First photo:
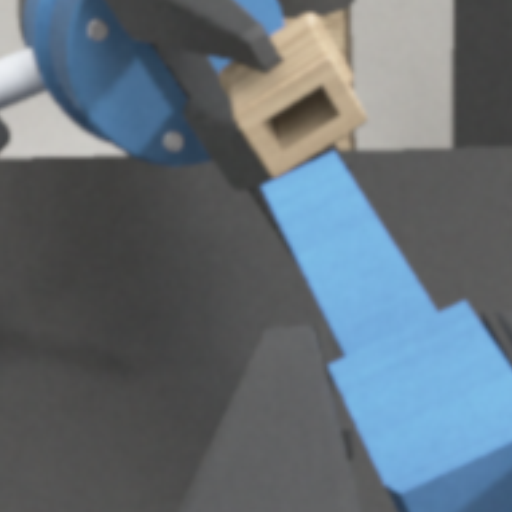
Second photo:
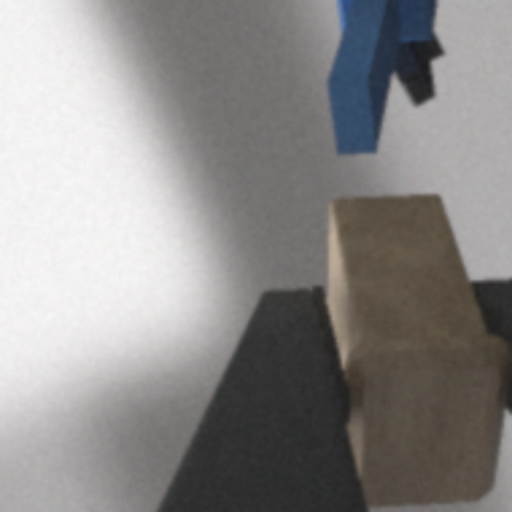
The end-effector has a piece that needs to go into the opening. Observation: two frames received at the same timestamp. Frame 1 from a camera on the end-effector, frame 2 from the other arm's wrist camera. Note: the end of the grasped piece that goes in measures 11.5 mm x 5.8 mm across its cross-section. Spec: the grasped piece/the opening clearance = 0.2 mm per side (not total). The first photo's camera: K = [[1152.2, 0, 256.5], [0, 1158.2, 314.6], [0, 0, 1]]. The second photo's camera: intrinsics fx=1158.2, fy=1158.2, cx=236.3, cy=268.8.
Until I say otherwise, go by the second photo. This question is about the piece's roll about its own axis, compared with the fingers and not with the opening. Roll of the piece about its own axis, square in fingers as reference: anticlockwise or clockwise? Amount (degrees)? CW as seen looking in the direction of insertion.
anticlockwise, 19°

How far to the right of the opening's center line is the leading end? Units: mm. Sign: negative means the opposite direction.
1

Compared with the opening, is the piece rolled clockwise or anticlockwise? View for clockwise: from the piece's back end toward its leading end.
clockwise

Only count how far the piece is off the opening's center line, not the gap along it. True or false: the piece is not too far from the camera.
True

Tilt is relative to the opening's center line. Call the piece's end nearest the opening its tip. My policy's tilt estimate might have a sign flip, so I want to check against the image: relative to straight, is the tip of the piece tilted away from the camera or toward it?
The tip is tilted toward the camera.

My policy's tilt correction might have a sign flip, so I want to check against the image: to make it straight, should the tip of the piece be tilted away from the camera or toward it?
The tip should be tilted away from the camera.

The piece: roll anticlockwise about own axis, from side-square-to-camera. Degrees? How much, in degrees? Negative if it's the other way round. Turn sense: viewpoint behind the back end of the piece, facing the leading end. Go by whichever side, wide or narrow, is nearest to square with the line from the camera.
-20
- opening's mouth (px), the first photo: [301, 118]
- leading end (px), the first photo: [304, 184]
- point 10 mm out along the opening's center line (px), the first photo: [307, 135]
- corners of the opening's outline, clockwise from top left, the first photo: [260, 122], [322, 83], [341, 115], [280, 153]
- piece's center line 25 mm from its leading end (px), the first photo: [357, 277]
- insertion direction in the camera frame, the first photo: [-0.06, -0.42, 0.91]
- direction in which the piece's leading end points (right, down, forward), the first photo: [-0.23, -0.56, 0.80]
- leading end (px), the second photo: [352, 118]
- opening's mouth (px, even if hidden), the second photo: [382, 258]
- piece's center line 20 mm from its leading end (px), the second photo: [366, 62]
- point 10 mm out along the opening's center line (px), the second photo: [371, 213]
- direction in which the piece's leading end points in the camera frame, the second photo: [-0.19, 0.55, -0.81]
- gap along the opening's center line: 30 mm
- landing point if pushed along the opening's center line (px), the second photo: [382, 240]
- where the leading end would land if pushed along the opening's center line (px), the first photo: [286, 127]

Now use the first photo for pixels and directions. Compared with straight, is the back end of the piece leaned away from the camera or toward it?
Away from the camera

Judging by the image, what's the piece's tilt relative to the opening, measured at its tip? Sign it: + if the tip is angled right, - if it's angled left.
-6°

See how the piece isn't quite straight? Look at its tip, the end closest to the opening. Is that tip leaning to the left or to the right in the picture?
Left
